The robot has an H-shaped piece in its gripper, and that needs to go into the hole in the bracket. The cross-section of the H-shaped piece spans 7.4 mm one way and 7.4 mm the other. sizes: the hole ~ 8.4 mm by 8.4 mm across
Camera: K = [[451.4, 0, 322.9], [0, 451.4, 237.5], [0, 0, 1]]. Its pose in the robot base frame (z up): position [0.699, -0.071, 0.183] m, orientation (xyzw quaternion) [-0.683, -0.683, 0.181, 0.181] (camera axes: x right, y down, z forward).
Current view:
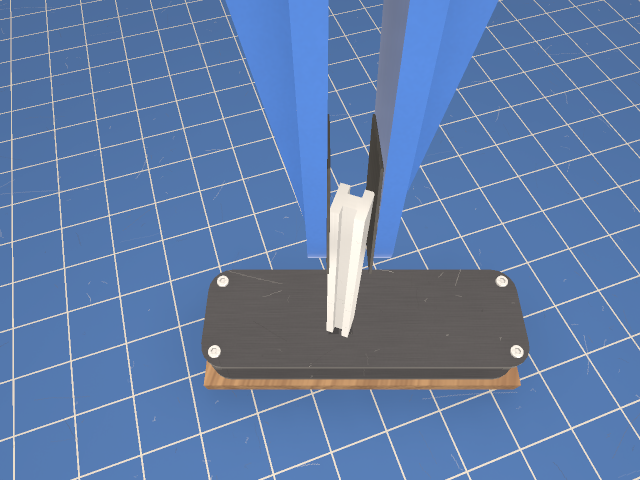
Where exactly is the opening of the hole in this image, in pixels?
x=340, y=322
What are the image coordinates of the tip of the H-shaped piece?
x=340, y=324
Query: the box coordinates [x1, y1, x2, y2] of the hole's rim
[329, 312, 351, 333]
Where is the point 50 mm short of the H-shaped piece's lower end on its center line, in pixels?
x=346, y=256
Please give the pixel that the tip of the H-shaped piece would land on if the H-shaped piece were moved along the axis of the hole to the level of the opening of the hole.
x=338, y=340
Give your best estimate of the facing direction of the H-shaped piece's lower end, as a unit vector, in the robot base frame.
[0.00, 0.00, -1.00]
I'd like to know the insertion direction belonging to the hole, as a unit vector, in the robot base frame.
[0.00, 0.00, -1.00]
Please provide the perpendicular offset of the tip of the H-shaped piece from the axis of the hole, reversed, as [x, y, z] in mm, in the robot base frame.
[-6.7, 0.8, 0.0]
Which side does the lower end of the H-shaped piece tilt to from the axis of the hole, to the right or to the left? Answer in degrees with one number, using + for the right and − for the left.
0
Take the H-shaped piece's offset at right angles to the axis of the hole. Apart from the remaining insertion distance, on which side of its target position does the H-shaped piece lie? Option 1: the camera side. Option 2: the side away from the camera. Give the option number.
1
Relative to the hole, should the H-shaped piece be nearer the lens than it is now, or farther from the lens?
Farther
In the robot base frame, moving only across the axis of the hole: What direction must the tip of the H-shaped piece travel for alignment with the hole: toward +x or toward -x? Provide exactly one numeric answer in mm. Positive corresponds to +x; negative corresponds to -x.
-7
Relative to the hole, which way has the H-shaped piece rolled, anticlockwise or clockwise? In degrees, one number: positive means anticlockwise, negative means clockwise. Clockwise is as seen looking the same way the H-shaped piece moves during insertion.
-19
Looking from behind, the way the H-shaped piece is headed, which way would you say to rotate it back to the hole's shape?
Counterclockwise.
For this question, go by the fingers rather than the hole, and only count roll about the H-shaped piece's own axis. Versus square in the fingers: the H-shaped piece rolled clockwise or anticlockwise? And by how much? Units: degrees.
Clockwise, 19°
